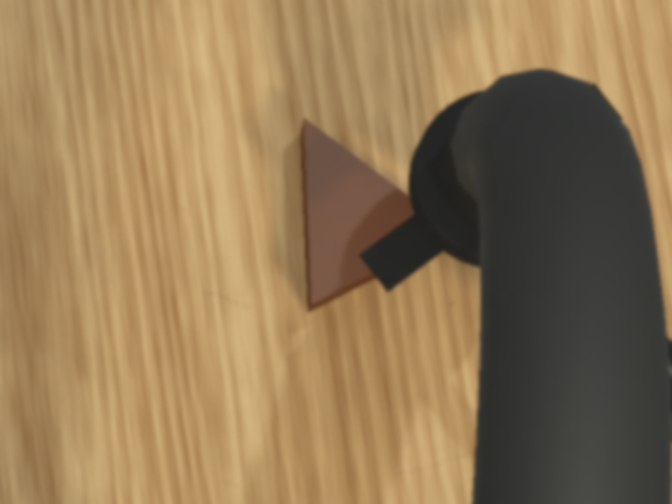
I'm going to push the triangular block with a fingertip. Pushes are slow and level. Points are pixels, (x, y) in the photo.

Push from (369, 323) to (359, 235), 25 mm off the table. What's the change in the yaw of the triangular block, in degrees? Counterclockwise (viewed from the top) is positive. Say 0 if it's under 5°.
0
